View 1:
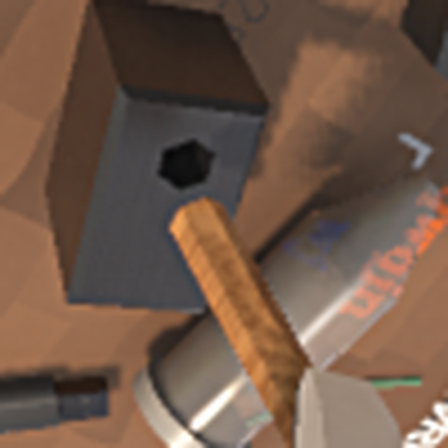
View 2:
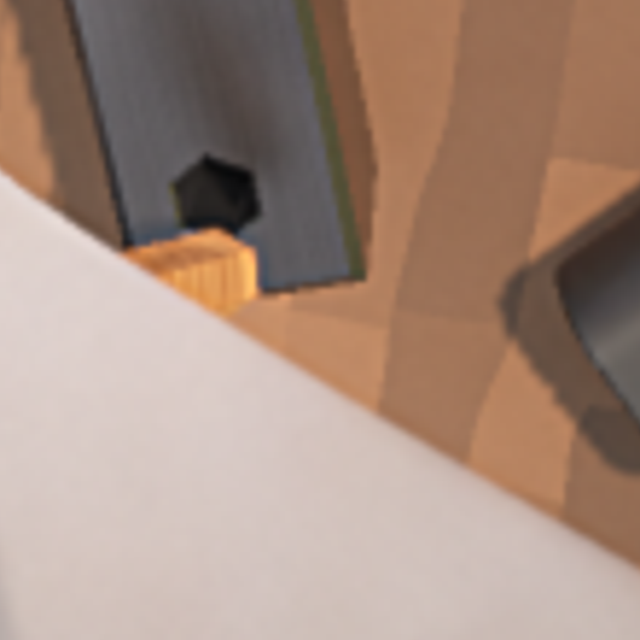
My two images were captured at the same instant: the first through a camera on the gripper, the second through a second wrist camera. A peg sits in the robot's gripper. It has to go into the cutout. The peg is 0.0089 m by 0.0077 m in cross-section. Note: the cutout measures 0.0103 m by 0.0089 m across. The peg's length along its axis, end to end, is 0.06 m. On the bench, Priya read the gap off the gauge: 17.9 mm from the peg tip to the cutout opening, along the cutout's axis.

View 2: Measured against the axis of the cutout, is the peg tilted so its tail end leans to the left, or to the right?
Left
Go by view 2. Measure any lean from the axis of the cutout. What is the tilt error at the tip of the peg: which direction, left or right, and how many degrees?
Right, 25°
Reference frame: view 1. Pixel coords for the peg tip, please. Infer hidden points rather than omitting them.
[196, 215]
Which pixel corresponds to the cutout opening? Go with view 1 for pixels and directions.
[187, 166]
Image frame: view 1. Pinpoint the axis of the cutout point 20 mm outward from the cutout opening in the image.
[212, 233]
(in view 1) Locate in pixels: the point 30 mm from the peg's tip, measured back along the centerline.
[283, 374]
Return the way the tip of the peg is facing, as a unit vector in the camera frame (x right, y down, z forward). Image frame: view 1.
[-0.46, -0.77, 0.45]
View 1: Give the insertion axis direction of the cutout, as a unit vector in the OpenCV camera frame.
[-0.29, -0.55, 0.78]
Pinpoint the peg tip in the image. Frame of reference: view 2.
[221, 274]
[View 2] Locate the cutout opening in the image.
[216, 201]
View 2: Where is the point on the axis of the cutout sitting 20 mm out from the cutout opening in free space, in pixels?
[189, 272]
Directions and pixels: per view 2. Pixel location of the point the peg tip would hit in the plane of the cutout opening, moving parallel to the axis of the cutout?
[242, 210]
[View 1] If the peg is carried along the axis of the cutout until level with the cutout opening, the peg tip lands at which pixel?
[174, 157]
